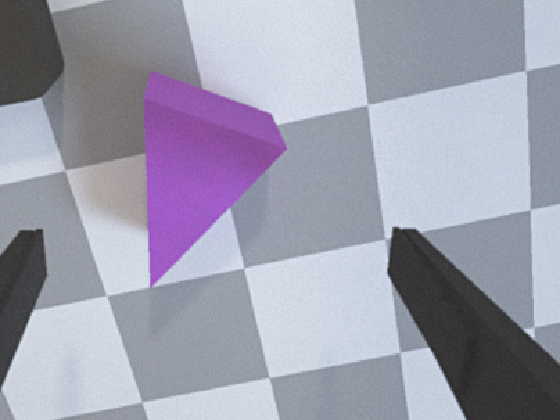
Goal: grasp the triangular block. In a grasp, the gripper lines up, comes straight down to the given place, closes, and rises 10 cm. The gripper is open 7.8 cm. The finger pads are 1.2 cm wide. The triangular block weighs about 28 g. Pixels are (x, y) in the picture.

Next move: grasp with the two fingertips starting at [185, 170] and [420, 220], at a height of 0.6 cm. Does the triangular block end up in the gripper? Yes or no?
No
